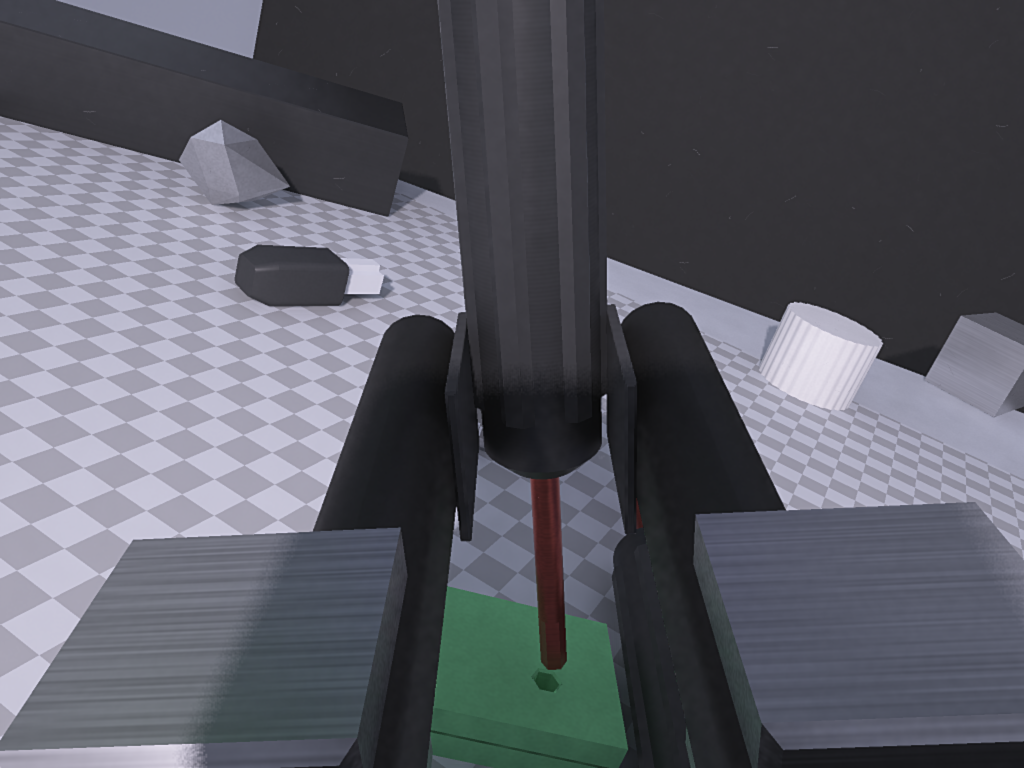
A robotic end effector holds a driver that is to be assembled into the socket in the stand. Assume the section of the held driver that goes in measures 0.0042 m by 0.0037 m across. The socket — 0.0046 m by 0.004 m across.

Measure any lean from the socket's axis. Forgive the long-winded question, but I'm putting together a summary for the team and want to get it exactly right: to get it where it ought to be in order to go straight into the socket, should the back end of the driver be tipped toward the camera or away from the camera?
Away
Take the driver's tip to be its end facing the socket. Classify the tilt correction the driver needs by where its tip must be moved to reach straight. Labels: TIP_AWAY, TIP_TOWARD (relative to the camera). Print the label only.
TIP_TOWARD
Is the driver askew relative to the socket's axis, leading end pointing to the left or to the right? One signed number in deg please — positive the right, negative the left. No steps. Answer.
19
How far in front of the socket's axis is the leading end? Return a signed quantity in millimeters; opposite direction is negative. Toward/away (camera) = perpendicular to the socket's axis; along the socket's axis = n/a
0.6
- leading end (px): [554, 662]
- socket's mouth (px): [546, 680]
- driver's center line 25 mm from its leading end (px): [547, 535]
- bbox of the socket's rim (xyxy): [534, 670, 559, 690]
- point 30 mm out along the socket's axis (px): [610, 534]
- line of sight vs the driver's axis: 45°
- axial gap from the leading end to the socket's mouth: 4.4 mm
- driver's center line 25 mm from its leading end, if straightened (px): [607, 539]
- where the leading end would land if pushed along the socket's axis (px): [545, 682]
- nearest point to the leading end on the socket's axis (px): [555, 660]
